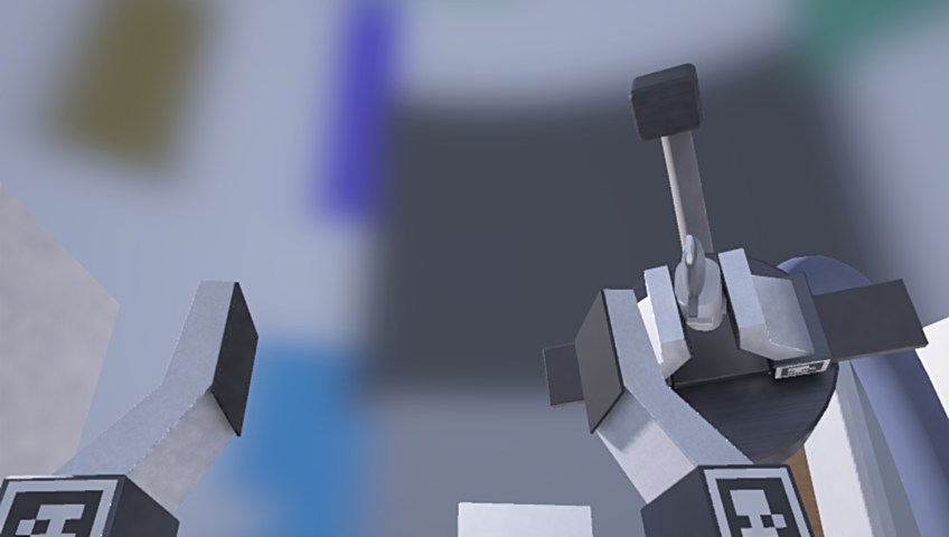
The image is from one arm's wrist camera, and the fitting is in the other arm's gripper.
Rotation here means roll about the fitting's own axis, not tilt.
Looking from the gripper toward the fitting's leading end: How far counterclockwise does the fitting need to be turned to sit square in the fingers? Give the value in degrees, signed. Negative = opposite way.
-15.5
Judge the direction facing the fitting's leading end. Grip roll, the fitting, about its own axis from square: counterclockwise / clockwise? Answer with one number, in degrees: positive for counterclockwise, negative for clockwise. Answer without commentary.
-15.5
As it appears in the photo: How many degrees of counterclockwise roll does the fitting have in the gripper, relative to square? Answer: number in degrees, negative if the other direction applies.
-15.5
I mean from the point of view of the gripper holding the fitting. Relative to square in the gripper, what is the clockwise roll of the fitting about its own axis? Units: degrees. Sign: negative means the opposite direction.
-15.5
